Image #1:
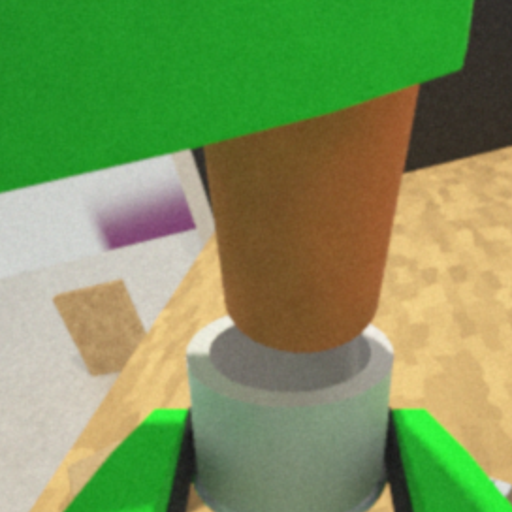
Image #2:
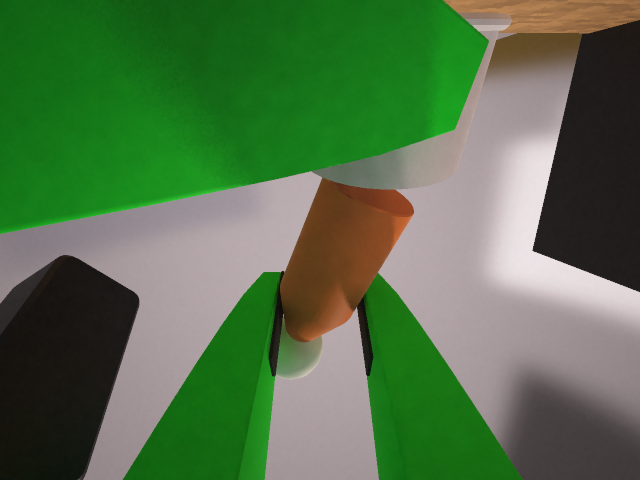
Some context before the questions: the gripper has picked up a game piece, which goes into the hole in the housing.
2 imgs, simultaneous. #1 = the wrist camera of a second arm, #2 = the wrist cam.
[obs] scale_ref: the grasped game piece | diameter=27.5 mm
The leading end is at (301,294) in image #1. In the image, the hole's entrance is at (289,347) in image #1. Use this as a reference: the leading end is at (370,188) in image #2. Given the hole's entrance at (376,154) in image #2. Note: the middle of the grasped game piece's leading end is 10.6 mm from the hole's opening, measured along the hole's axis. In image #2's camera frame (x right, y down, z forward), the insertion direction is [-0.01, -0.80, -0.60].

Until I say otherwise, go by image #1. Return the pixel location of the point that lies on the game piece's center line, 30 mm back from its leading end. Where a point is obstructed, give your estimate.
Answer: (305,138)
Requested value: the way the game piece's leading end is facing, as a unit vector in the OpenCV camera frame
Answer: [0.00, 0.65, 0.76]
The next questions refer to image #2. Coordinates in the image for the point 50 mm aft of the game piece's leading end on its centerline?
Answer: (310,309)
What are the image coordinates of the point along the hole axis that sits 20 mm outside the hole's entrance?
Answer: (368,220)
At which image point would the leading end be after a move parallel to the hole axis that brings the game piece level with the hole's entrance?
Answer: (374,151)
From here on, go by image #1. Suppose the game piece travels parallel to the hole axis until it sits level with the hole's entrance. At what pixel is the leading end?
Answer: (300,346)
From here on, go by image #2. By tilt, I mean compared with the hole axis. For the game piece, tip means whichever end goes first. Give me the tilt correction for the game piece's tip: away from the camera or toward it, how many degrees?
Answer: Toward the camera, 10°
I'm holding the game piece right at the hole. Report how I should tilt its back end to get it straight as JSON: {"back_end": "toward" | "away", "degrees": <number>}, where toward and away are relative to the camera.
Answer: {"back_end": "away", "degrees": 10}
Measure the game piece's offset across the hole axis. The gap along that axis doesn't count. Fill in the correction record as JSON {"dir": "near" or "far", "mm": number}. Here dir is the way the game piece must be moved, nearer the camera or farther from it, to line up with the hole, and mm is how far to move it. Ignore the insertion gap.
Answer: {"dir": "near", "mm": 2.0}
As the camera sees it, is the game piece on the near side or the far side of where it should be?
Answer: the far side
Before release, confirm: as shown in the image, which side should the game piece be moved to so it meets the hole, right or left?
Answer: Right
